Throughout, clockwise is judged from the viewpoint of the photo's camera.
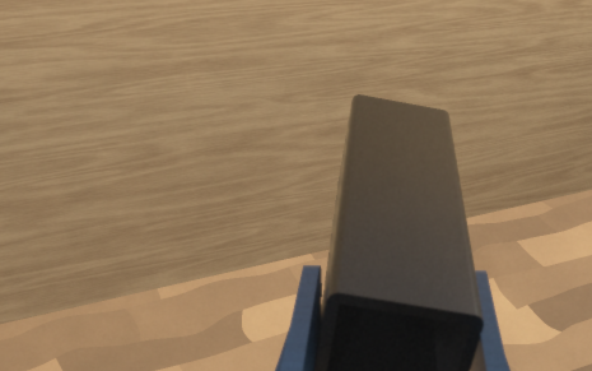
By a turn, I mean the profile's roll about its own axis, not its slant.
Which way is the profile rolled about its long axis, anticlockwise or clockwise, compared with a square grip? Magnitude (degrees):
9° clockwise
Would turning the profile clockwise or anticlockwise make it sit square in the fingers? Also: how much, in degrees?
9° anticlockwise
